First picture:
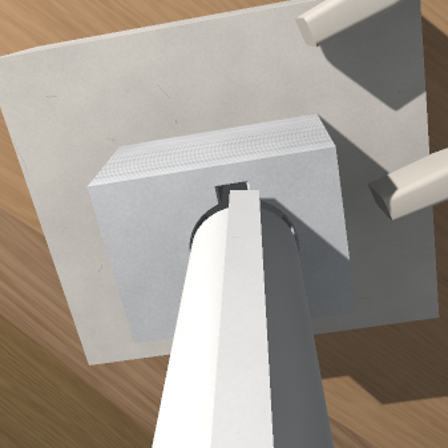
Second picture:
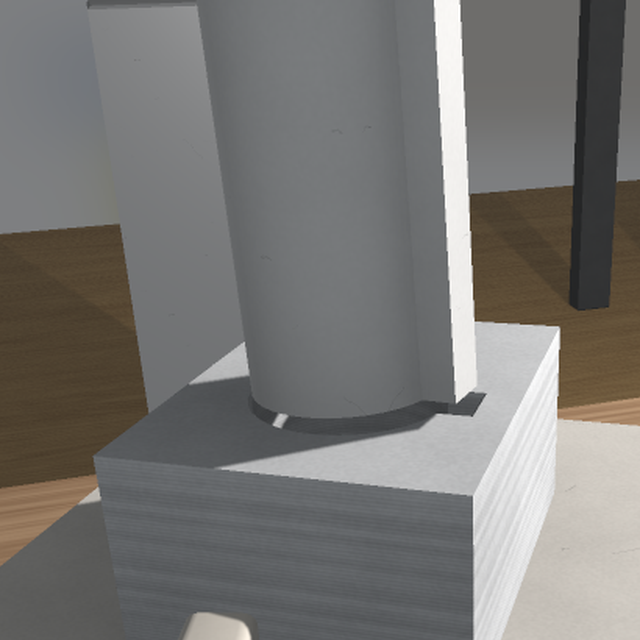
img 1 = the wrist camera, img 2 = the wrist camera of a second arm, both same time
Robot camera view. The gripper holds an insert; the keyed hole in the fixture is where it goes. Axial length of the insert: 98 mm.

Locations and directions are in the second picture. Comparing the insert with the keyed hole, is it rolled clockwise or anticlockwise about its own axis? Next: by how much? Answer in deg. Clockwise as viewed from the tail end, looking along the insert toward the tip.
clockwise, 10 deg

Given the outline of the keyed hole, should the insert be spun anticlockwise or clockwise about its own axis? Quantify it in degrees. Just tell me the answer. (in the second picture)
anticlockwise, 10 deg

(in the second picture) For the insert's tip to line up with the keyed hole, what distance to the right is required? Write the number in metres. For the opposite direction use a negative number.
0.0001

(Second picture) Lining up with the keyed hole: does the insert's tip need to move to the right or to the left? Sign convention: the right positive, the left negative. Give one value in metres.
0.0001

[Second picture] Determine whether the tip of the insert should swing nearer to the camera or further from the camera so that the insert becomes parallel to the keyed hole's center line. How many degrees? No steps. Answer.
further, 1 deg

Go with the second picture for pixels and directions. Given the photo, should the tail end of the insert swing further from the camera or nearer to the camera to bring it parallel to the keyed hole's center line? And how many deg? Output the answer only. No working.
nearer, 1 deg

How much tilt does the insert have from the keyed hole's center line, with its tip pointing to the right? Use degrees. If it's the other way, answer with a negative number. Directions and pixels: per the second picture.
2

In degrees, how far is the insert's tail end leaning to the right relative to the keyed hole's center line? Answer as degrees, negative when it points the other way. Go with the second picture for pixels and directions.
-2

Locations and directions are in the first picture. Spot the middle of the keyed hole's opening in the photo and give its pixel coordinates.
(244, 248)

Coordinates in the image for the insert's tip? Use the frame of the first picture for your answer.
(244, 252)

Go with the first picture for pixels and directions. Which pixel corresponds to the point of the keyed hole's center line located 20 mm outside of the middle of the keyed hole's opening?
(244, 291)

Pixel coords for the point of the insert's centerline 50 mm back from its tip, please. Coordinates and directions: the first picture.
(243, 410)

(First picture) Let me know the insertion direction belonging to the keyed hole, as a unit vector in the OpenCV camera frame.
[0.01, -0.29, 0.96]

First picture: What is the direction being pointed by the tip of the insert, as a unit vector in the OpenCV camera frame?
[0.01, -0.33, 0.94]

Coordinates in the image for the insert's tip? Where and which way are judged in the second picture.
(349, 381)

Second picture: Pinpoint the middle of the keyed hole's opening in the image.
(350, 393)

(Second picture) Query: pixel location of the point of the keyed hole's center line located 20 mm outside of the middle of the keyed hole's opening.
(343, 271)

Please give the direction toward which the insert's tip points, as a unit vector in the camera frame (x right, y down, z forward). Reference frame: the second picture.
[0.06, 0.91, 0.42]

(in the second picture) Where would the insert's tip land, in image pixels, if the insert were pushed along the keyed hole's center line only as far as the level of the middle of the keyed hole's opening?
(350, 393)

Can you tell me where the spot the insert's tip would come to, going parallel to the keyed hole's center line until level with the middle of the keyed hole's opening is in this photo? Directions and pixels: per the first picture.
(244, 248)
